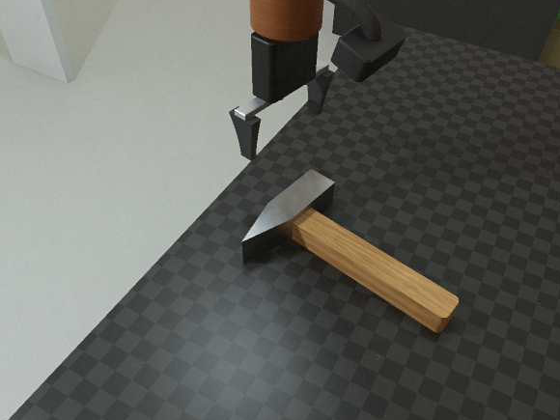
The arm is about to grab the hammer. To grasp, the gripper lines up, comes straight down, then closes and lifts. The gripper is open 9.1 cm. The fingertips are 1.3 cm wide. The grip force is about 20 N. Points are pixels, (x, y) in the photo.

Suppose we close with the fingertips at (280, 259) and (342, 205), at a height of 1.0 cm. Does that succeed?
Yes
